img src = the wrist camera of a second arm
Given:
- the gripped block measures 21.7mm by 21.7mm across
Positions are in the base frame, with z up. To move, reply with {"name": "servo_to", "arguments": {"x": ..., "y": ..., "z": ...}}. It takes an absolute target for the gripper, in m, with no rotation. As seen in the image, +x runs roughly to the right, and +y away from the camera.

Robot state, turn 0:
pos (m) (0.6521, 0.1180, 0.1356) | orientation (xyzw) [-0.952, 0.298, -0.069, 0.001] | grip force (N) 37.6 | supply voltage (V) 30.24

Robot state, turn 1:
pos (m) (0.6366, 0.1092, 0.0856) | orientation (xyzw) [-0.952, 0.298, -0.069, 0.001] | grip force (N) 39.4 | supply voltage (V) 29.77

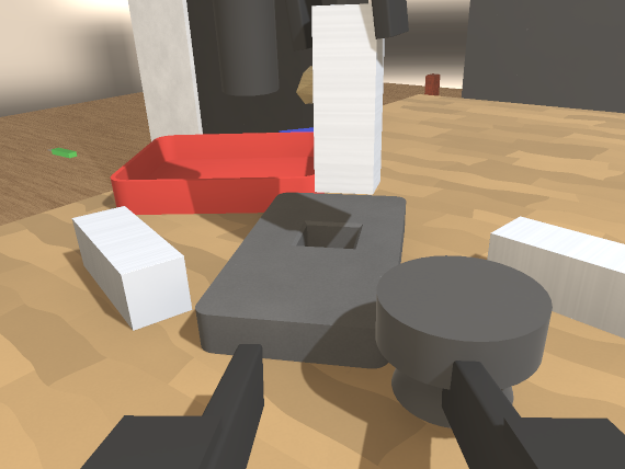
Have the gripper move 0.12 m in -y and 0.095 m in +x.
{"name": "servo_to", "arguments": {"x": 0.7316, "y": -0.0108, "z": 0.0856}}

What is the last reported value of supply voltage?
29.77 V

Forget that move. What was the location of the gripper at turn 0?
(0.6521, 0.1180, 0.1356)

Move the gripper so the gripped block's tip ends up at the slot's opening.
{"name": "servo_to", "arguments": {"x": 0.6284, "y": 0.1089, "z": 0.0662}}
